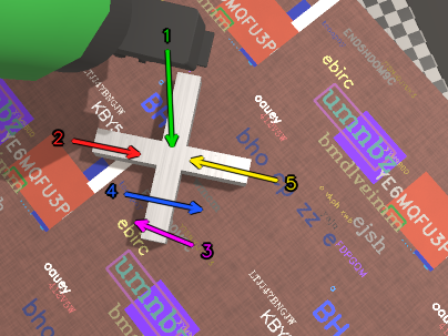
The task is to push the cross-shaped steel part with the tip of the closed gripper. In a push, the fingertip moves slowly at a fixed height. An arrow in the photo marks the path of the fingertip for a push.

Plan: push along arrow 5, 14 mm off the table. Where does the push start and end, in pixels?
From (276, 180) to (192, 160)

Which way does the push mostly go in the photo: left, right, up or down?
left

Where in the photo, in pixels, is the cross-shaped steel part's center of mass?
(172, 157)

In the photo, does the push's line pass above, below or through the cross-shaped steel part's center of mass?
Through it

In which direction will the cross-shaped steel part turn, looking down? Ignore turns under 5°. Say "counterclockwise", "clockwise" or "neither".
neither
